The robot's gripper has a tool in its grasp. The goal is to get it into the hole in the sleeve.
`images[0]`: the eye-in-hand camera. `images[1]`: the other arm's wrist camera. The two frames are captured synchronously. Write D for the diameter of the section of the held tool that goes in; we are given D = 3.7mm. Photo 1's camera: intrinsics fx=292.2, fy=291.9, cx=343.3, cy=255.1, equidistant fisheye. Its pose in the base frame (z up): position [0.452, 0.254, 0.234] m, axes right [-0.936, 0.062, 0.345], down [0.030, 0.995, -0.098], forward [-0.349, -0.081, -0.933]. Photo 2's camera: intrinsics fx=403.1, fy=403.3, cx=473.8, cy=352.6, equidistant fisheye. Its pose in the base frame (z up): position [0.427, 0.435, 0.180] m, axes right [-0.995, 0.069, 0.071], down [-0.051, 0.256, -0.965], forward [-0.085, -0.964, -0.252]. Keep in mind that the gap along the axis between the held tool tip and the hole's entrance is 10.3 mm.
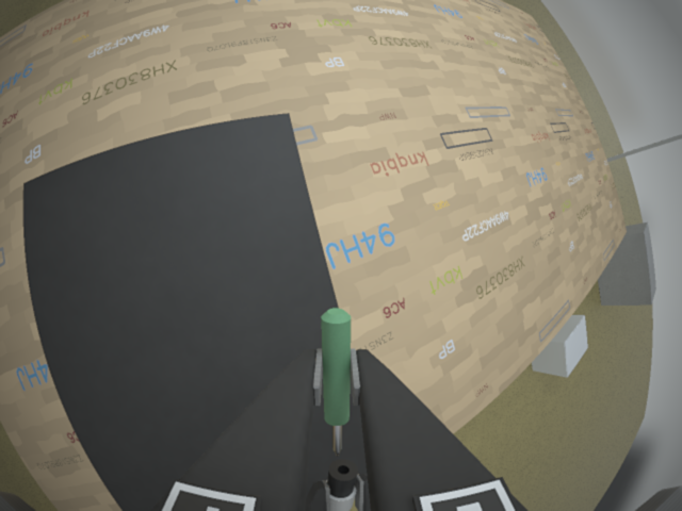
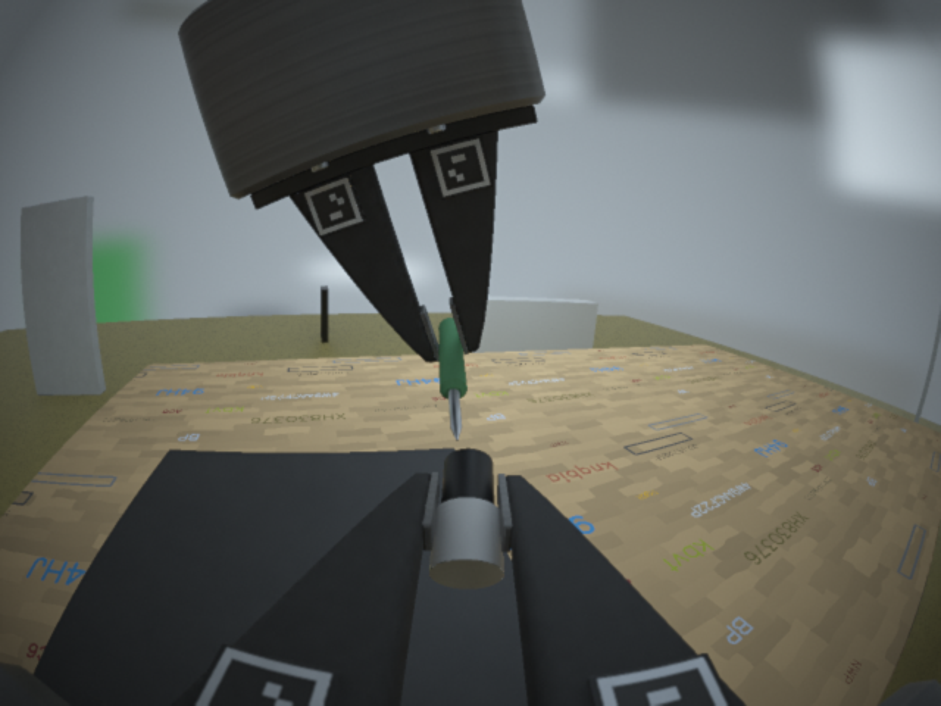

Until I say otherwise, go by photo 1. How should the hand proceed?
Swing the tool's rear end 5 deg right, pivoting on its leading end. Shift the tool 3.8 mm right. Then slide it straight in.
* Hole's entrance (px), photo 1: (343, 469)
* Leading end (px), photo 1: (337, 455)
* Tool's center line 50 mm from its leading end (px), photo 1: (336, 364)
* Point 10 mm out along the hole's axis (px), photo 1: (345, 457)
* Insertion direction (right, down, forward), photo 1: [-0.10, 0.97, 0.21]
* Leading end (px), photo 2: (457, 440)
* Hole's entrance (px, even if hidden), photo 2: (468, 464)
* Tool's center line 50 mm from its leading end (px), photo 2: (450, 349)
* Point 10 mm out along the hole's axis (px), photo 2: (469, 438)
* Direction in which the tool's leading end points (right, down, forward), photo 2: [0.08, 0.53, -0.84]
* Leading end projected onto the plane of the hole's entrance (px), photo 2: (455, 467)
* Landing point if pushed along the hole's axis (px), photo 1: (335, 468)
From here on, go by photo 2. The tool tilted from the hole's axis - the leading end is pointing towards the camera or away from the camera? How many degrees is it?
Towards, 2 deg
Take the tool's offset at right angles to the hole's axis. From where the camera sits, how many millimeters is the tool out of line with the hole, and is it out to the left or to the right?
3.5 mm, to the left
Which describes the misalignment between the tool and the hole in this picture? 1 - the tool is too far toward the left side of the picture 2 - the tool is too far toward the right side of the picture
1
